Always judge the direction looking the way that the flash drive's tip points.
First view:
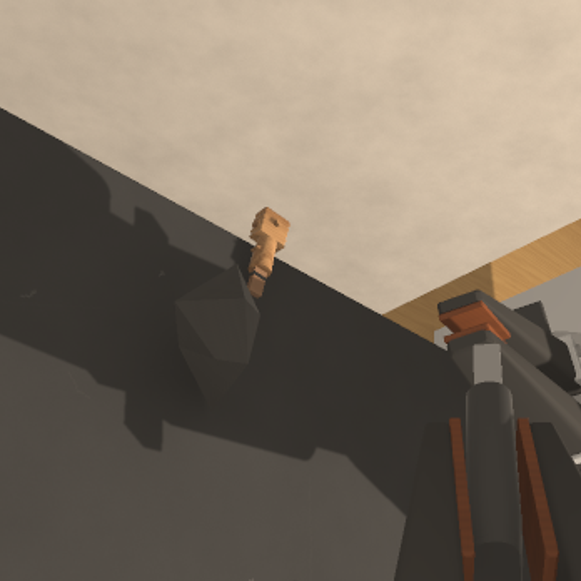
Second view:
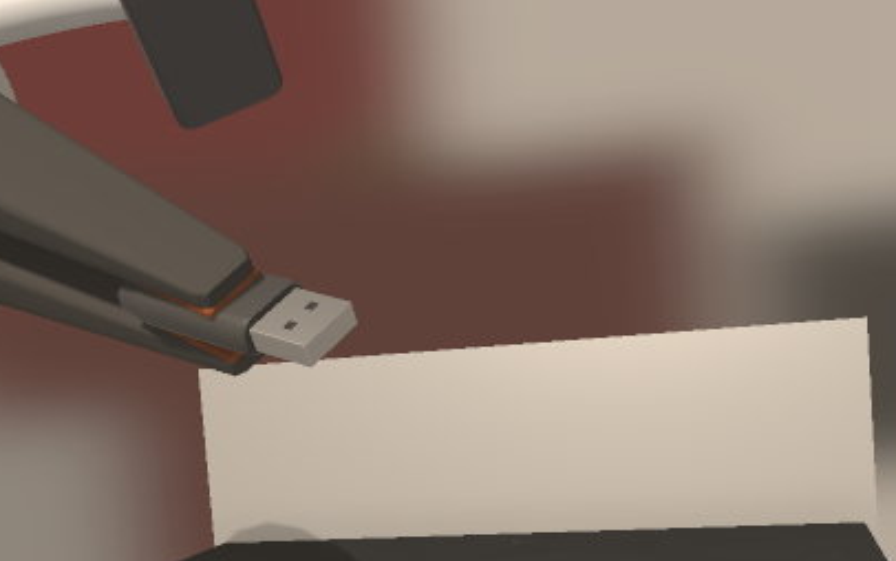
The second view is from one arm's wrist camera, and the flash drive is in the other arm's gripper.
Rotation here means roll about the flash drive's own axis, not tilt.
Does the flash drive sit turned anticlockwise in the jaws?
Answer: Yes
